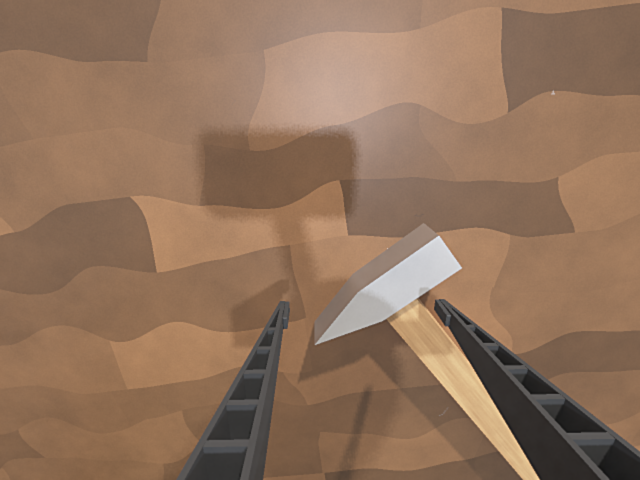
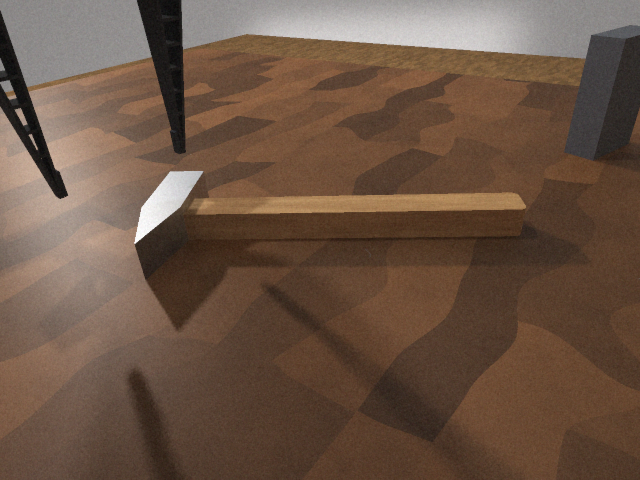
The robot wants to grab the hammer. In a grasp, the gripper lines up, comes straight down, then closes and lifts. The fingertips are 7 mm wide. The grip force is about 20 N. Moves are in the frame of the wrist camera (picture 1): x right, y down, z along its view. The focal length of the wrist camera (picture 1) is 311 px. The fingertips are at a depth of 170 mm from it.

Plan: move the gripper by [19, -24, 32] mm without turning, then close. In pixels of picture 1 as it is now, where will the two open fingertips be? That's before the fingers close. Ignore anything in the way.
[323, 258] and [444, 257]

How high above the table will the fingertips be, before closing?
14 mm

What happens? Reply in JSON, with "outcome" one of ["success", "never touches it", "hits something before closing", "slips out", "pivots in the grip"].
{"outcome": "hits something before closing"}
